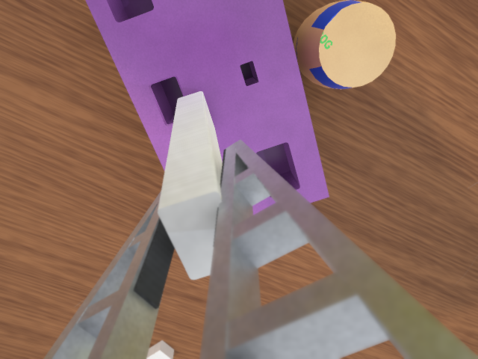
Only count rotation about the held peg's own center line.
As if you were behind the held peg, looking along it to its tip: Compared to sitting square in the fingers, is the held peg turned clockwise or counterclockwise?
clockwise
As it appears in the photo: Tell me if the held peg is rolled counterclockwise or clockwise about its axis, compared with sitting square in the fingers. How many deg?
clockwise, 19°
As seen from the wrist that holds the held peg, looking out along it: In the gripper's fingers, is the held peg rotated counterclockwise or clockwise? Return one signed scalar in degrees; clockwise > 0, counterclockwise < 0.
19
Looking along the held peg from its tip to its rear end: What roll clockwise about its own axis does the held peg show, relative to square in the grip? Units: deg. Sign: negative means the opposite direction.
-19
